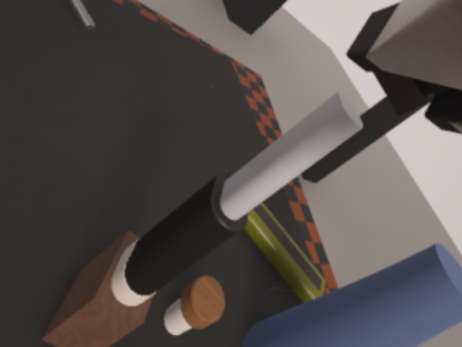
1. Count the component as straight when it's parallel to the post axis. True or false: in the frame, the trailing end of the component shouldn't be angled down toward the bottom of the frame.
True

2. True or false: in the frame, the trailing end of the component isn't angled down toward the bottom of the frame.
False

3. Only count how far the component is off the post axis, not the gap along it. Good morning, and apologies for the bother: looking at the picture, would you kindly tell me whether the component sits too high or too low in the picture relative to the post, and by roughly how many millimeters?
Too low, by 2.0 mm

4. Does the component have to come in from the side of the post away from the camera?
No

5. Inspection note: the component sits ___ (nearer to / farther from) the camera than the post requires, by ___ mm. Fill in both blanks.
Nearer to, 3.9 mm

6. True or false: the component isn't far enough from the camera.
True

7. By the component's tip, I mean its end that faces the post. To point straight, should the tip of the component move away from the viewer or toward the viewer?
toward

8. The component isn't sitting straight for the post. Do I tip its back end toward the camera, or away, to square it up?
Away
